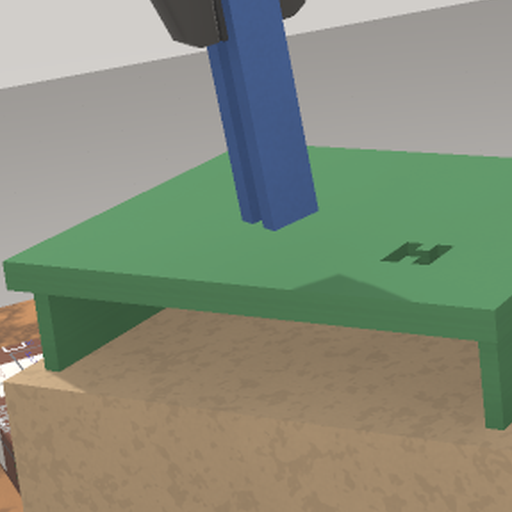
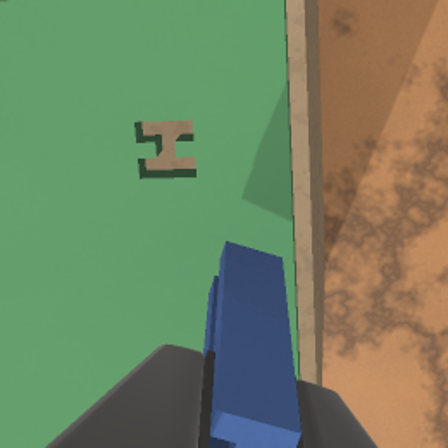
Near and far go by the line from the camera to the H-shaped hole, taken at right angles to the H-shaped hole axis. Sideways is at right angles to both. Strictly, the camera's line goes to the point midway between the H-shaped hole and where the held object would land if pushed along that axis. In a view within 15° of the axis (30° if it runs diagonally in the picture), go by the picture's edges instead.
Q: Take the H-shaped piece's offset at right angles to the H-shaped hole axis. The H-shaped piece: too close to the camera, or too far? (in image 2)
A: Too far
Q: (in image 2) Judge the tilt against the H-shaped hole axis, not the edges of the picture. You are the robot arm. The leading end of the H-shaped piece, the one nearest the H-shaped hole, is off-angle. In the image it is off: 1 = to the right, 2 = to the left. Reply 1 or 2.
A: 2
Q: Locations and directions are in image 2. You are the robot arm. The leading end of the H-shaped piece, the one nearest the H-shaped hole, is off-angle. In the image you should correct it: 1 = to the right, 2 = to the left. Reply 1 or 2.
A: 1
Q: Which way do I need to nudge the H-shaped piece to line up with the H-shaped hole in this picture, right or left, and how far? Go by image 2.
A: Left, 18 mm
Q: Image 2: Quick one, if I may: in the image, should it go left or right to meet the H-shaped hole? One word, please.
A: left
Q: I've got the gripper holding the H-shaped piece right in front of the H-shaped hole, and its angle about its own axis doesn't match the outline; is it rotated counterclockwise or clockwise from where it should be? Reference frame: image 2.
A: It's rotated 21° clockwise from where it should be.
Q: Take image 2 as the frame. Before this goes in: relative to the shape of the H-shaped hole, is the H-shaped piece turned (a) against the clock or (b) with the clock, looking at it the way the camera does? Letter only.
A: b
